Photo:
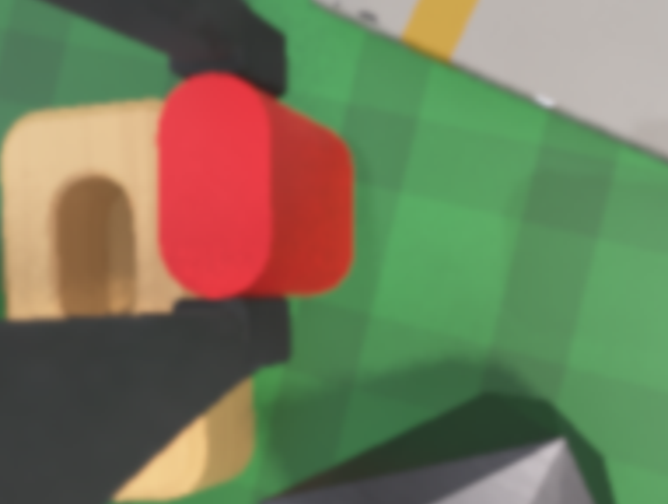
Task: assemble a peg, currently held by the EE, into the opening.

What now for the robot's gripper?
Swing the peg's tail end 4° further from the camera, pivoting on its tip. Roll it 2° anticlockwise, as seen from its tail end. Shift the peg 11.6 mm toward the bottom of the picture and 32.9 mm further from the camera. Then slide it straight in.

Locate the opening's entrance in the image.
x=92, y=254

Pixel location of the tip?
x=309, y=209

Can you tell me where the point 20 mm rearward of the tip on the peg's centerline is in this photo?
x=265, y=198

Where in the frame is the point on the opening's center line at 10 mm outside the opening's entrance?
x=55, y=250

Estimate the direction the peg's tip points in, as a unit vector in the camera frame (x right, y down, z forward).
[0.17, 0.00, 0.99]

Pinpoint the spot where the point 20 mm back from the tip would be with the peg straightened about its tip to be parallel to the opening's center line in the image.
x=254, y=193

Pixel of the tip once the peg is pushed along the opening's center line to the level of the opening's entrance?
x=317, y=212

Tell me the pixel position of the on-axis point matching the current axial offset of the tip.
x=79, y=252
